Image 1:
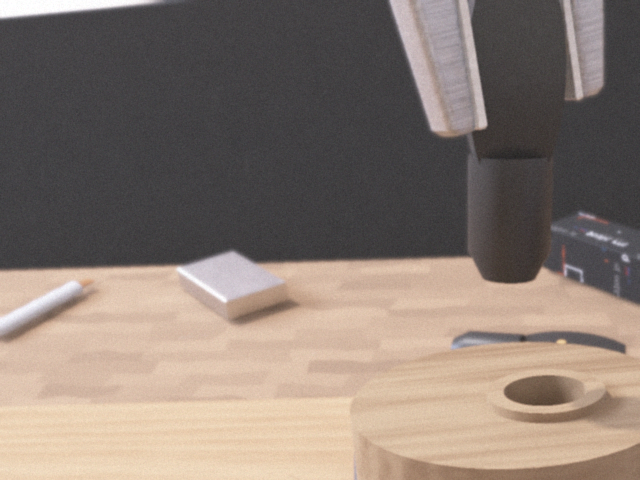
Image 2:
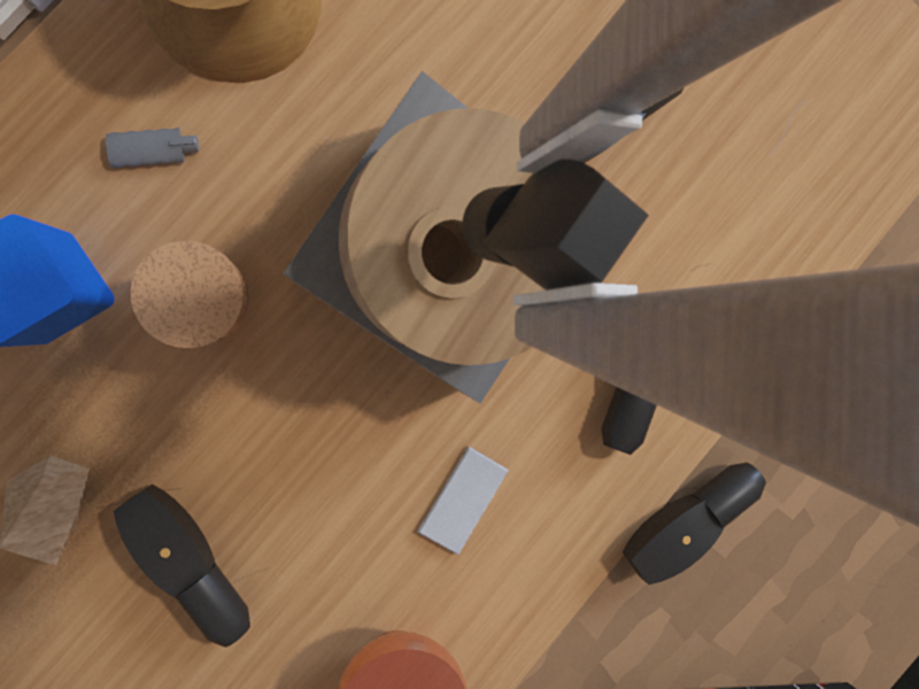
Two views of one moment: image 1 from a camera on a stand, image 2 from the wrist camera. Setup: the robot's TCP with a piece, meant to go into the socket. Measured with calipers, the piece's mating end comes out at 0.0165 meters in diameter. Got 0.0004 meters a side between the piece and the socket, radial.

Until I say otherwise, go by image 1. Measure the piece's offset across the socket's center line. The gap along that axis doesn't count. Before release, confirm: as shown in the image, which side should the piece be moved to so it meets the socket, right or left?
Right
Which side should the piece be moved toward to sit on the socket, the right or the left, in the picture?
right
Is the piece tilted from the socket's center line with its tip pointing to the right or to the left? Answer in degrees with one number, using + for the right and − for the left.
-5
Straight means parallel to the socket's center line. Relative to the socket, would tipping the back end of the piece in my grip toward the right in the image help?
No
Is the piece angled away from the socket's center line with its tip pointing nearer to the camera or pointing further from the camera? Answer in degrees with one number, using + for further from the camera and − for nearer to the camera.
-2
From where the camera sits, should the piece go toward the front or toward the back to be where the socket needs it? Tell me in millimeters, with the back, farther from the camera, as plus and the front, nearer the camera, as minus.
+2.1 mm
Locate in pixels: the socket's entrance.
[544, 390]
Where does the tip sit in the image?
[508, 277]
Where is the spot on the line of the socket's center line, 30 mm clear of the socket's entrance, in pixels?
[535, 251]
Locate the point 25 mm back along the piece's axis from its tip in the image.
[510, 154]
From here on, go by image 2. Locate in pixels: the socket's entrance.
[453, 252]
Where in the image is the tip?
[490, 224]
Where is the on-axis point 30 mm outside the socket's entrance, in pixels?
[487, 247]
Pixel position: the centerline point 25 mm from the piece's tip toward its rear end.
[525, 226]
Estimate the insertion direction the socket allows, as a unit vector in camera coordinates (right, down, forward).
[-0.26, -0.10, 0.96]
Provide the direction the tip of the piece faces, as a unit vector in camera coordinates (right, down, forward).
[-0.23, -0.18, 0.96]
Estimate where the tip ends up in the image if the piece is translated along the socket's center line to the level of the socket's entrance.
[461, 231]
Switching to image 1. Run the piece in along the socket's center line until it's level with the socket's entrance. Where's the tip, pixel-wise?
[517, 394]
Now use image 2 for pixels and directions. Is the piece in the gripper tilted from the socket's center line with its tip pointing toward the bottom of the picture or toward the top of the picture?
Up
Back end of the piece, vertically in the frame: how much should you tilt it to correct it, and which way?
5°, up
